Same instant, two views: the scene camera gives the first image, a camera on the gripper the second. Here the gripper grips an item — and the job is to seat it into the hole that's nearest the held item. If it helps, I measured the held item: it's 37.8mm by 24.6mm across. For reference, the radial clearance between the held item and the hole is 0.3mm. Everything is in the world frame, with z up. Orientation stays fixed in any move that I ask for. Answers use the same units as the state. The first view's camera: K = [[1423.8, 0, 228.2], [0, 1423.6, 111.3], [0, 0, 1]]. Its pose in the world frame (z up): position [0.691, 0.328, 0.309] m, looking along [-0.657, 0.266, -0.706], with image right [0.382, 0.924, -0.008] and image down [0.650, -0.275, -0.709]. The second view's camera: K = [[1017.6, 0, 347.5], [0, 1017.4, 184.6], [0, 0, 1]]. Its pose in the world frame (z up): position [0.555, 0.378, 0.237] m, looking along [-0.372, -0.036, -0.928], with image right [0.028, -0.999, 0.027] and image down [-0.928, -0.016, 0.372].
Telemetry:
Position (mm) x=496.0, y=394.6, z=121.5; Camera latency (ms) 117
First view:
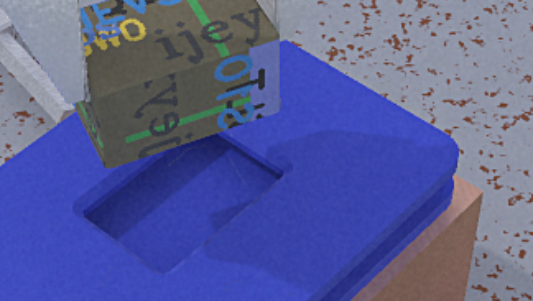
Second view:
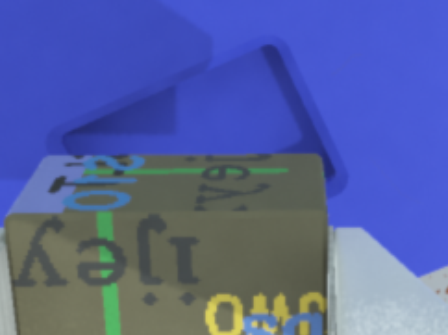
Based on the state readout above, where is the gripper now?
x=496.0, y=394.6, z=121.5

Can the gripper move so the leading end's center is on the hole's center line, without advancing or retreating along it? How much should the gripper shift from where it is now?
x=2.1, y=1.0, z=0.0

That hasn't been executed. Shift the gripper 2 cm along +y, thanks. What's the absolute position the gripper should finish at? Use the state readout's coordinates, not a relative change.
x=496.0, y=414.6, z=121.5
